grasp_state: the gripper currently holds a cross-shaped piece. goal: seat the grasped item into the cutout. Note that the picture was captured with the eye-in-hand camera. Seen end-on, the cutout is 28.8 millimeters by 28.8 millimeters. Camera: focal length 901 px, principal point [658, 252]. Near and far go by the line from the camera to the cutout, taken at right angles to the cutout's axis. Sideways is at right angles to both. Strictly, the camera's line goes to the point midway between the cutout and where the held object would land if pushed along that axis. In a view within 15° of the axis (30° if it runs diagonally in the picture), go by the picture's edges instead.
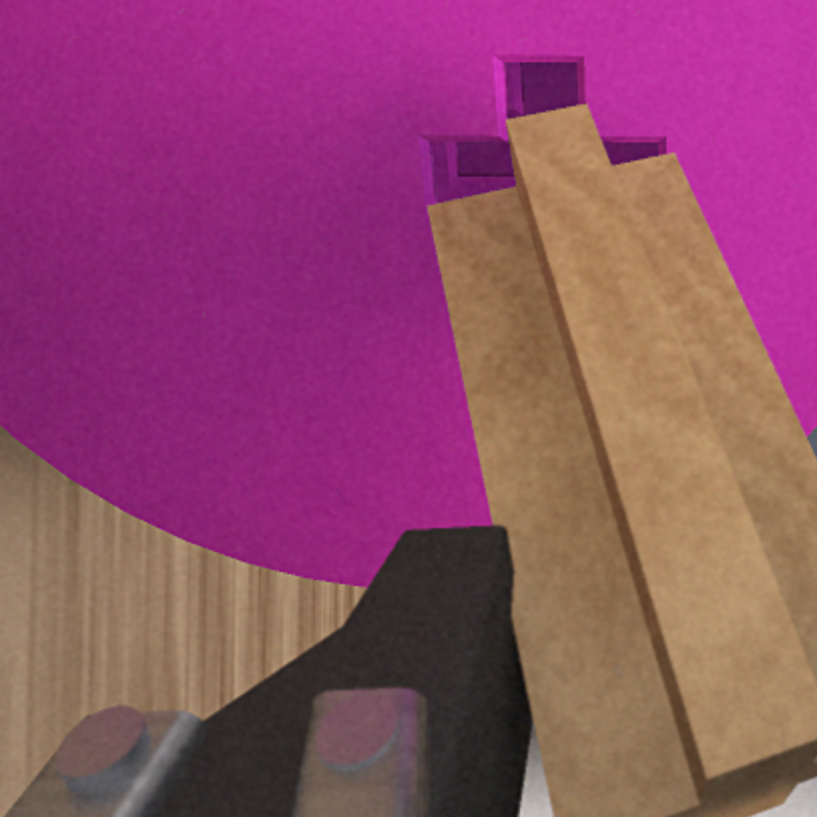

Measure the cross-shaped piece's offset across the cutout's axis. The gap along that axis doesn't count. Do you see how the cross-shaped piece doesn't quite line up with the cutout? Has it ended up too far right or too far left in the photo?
It's ended up too far right.

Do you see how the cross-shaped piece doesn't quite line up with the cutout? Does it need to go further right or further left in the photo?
It needs to go further left.

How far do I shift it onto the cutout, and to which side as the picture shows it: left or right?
2.5 mm to the left

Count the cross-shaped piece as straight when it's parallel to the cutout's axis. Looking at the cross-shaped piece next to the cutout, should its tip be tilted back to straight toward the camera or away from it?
Its tip should be tilted back away from the camera.

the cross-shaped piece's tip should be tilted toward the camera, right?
no

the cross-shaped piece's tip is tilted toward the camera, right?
yes

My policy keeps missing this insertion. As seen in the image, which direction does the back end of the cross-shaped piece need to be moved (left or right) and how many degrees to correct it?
Left, 26 degrees

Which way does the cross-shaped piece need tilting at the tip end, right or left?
Right

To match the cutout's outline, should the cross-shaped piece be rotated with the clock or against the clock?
with

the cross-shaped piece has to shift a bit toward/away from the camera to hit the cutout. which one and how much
away, 1.0 mm

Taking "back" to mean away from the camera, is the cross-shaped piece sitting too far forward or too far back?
too far forward

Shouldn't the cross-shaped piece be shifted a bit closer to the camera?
No
